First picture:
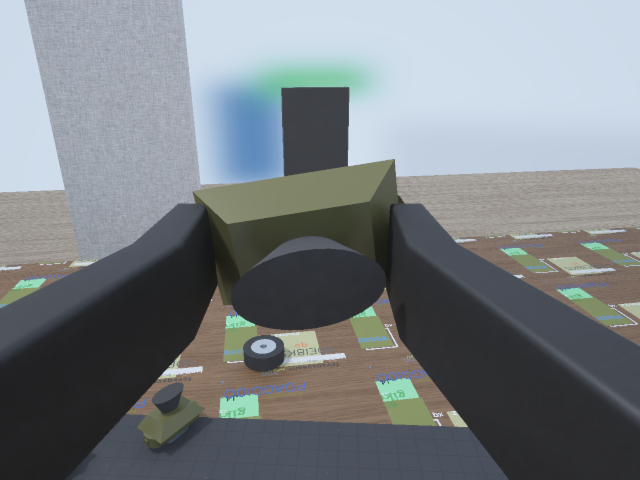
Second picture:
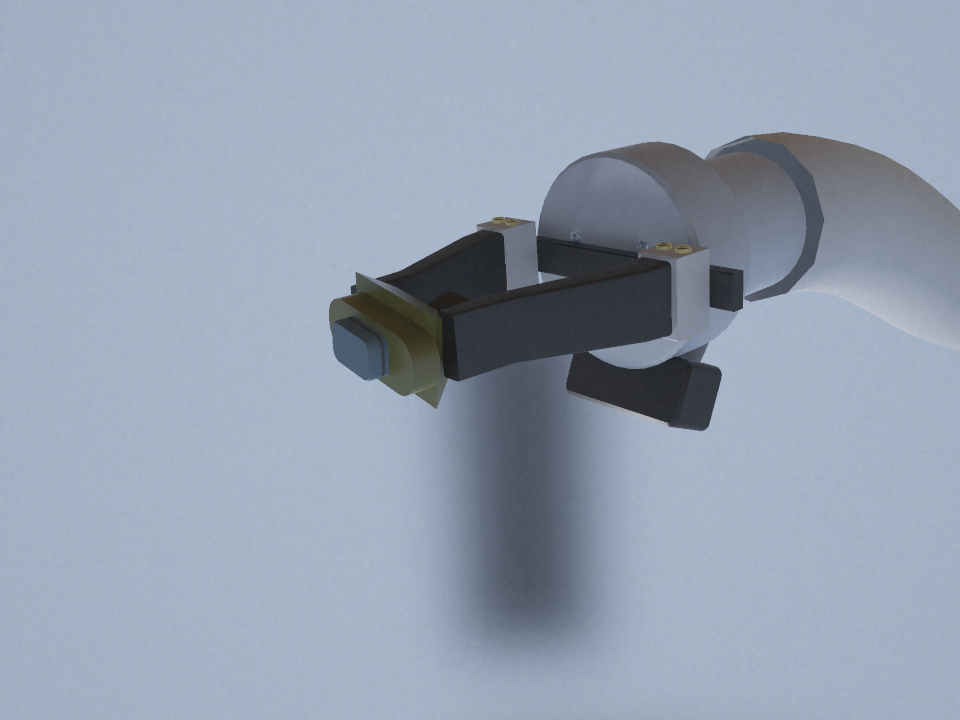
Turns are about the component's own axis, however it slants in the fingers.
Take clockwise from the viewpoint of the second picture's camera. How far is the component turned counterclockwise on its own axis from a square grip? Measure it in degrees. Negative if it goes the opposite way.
-8
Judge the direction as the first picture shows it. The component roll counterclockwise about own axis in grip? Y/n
Yes
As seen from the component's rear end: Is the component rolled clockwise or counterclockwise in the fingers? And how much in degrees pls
Counterclockwise, 8°
